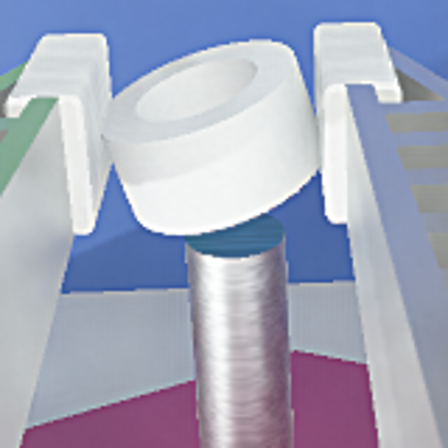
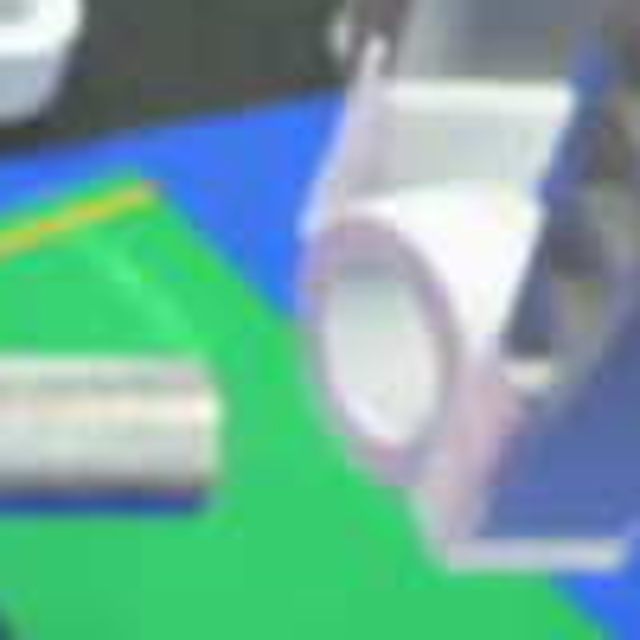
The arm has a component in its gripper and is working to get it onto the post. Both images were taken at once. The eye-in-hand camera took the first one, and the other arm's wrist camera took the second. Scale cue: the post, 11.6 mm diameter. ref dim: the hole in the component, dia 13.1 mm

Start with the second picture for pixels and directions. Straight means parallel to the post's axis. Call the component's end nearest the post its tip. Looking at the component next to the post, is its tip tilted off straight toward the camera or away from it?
Its tip is tilted off toward the camera.

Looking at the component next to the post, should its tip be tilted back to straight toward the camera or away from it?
Its tip should be tilted back away from the camera.

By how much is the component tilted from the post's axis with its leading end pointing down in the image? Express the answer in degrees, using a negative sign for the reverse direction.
13

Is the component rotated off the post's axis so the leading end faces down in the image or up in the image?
Down

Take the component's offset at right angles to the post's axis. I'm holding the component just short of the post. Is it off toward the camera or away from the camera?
It's off toward the camera.

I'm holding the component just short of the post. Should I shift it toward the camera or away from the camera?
I should shift it away from the camera.

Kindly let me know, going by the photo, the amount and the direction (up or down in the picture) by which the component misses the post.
Up, 6.2 mm
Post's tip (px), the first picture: (235, 233)
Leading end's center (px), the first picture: (230, 177)
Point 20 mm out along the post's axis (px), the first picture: (226, 71)
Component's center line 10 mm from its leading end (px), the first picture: (198, 93)
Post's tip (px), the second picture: (189, 437)
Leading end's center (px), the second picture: (378, 352)
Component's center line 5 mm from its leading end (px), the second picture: (437, 338)
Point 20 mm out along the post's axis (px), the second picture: (448, 438)
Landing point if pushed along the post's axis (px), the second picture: (224, 351)
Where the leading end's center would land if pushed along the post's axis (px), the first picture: (235, 274)
